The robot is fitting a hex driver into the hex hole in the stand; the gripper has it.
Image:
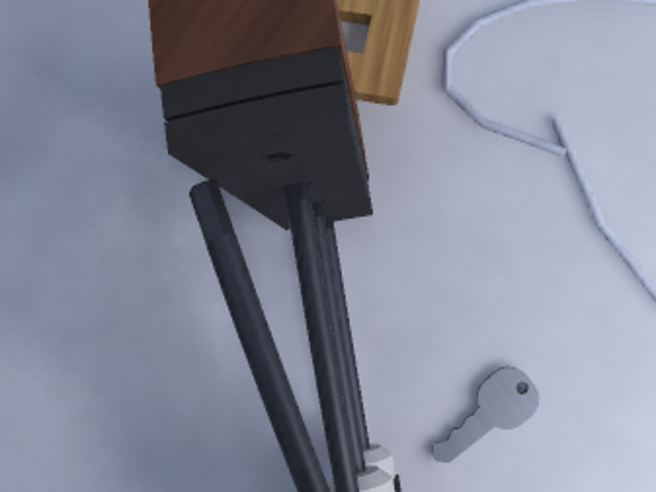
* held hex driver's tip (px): [202, 185]
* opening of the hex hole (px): [273, 158]
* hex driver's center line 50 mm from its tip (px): [303, 463]
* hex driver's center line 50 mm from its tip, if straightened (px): [252, 475]
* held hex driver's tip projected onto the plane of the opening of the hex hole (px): [199, 165]

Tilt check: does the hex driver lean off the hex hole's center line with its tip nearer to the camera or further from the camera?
further

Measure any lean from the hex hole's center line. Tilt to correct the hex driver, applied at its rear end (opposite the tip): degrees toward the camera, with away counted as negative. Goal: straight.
-3°

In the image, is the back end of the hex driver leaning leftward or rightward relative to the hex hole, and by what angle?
Rightward, 10°

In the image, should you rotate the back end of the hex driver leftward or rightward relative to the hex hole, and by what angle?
Leftward, 10°

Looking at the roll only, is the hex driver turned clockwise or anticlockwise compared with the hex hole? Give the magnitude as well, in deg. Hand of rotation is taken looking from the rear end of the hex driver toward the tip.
Can't tell exactly from this view: somewhere between 25° clockwise and 4° anticlockwise. A closer look or another angle would help.

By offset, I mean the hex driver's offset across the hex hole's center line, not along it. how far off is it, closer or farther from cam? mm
closer, 3.5 mm

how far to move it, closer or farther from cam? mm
farther, 3.5 mm
